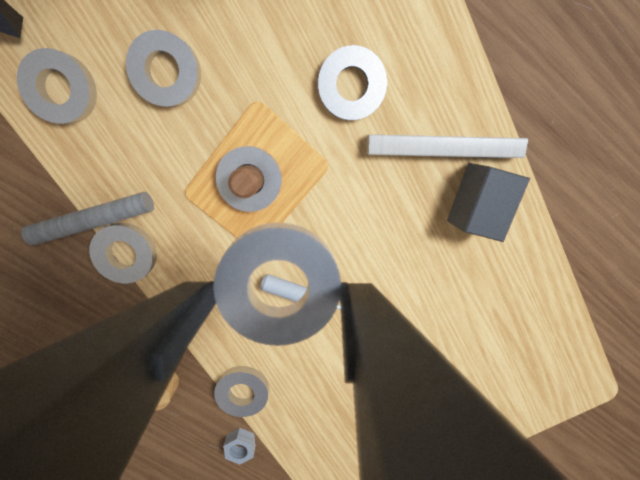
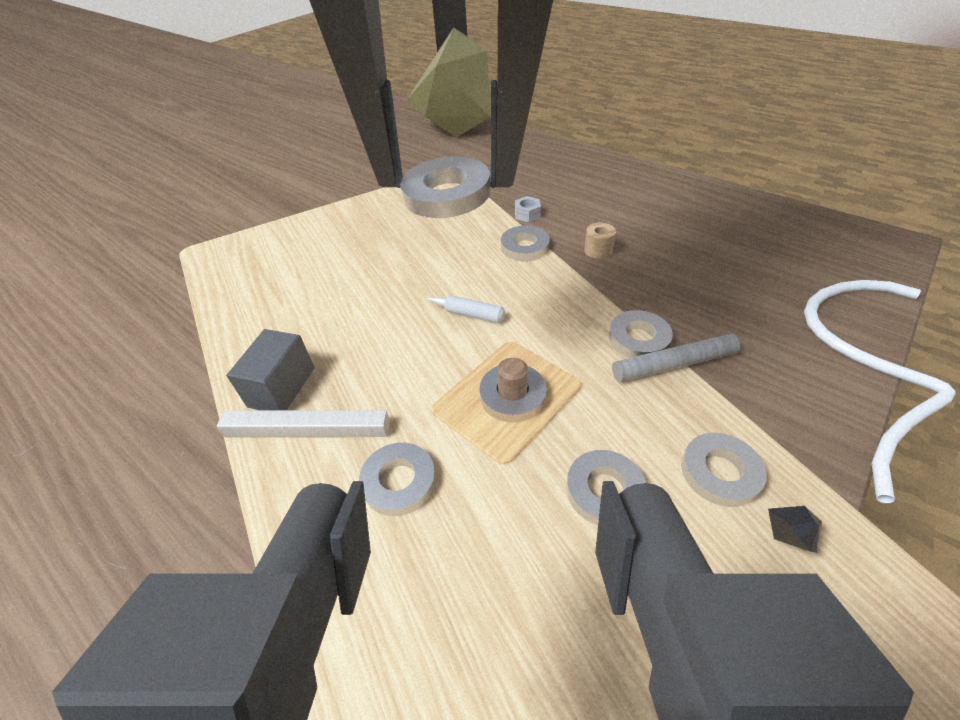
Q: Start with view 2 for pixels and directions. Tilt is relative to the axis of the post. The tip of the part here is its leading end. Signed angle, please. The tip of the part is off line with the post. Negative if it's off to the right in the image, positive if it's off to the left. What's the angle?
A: -3°

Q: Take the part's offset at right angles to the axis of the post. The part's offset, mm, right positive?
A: -25.0 mm

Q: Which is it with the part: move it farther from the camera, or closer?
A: Move it closer to the camera, 19.2 mm.

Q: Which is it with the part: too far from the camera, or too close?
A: Too far from the camera, 19.2 mm.

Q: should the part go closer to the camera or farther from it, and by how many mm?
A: closer to the camera, 19.2 mm
